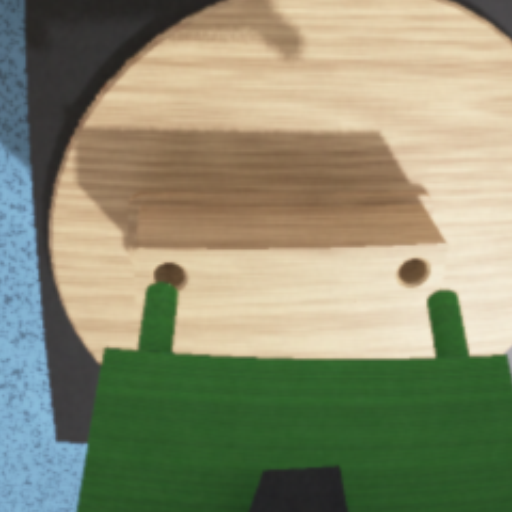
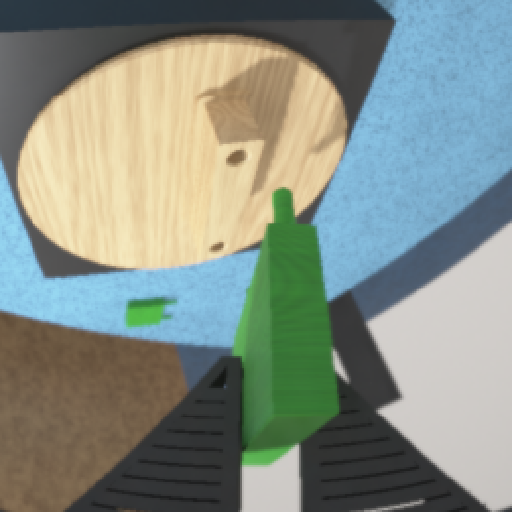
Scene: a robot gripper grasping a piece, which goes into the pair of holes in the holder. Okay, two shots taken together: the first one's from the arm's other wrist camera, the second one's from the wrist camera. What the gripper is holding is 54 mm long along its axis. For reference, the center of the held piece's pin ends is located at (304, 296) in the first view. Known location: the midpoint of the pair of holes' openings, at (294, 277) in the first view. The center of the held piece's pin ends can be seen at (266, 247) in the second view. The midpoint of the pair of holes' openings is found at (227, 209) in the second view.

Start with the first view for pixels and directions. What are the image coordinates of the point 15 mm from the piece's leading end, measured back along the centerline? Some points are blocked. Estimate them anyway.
(306, 378)
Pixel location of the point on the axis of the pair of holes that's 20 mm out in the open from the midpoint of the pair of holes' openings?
(311, 346)
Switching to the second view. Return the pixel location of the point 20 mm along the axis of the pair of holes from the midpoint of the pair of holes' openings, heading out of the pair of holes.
(248, 268)
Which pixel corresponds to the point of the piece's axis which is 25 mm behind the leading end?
(269, 329)
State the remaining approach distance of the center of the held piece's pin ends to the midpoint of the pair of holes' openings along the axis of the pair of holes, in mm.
15.4 mm
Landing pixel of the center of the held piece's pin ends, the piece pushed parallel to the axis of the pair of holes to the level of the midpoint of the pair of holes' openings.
(249, 203)
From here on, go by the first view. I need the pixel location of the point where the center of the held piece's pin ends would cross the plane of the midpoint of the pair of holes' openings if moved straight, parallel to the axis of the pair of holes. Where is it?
(291, 246)
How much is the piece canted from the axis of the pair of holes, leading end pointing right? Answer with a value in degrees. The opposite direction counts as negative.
10
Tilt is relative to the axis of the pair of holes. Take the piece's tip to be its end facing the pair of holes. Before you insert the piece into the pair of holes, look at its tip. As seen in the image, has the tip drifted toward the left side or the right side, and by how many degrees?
The right side, 10 degrees
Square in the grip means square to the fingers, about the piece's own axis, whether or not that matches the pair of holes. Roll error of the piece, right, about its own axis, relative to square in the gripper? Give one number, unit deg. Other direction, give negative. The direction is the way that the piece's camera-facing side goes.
11
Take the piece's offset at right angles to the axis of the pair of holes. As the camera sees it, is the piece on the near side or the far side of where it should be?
the near side
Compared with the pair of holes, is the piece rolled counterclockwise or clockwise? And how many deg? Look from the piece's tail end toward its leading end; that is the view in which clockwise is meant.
counterclockwise, 1°
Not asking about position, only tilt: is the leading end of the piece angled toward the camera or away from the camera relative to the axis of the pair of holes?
toward
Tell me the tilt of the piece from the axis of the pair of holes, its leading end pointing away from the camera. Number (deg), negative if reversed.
-17
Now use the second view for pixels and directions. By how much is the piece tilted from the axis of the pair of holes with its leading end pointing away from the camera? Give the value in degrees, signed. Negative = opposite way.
12
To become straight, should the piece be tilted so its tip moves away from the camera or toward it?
It should be tilted so its tip moves toward the camera.
